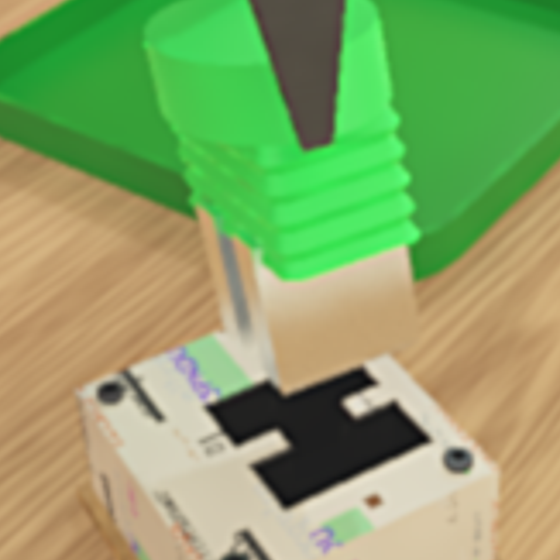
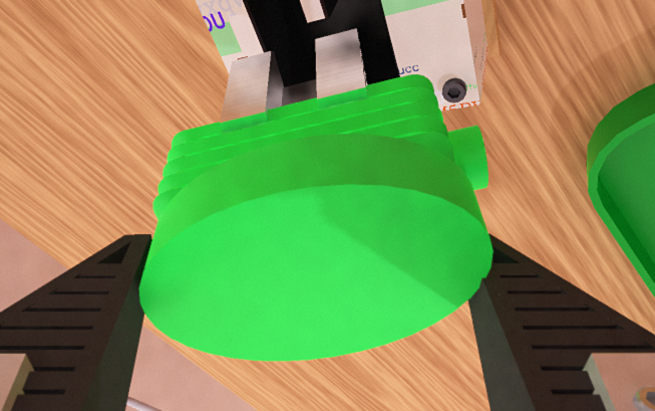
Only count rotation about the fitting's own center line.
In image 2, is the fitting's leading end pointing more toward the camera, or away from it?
away
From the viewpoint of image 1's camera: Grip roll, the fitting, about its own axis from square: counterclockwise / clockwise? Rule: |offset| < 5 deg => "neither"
counterclockwise
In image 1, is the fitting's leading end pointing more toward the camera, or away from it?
away
